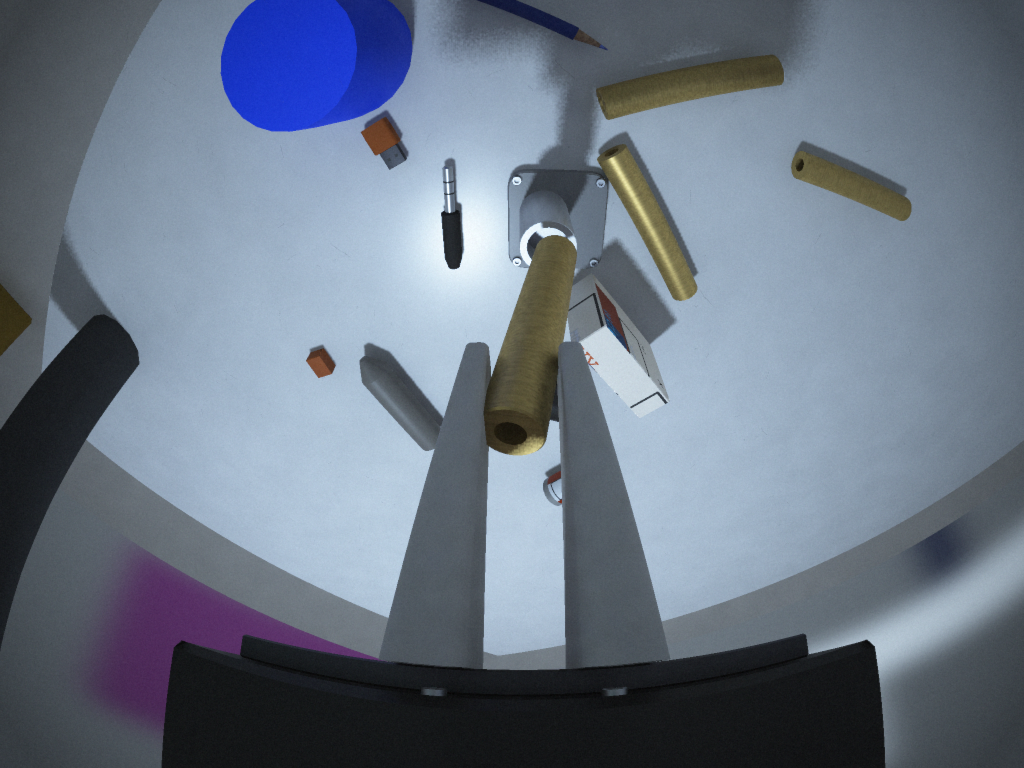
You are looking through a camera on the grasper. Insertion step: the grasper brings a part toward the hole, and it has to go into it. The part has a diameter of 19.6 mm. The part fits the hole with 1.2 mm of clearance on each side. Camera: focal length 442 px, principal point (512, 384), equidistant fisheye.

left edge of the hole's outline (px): (527, 250)
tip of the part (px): (555, 254)
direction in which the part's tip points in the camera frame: [0.19, -0.66, 0.72]
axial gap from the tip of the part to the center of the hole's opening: 19.1 mm
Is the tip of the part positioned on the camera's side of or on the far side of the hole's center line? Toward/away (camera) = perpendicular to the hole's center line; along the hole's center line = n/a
camera's side
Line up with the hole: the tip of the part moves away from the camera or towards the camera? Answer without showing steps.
away
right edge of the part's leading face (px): (576, 252)
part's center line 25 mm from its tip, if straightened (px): (560, 279)
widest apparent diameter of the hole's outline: 43 px
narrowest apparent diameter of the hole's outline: 39 px
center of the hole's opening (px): (548, 247)
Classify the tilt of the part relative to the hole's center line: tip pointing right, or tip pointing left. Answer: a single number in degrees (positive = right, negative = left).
10
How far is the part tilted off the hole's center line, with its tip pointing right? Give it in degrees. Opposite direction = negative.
10
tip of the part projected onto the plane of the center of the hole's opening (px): (553, 238)
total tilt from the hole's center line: 10 degrees
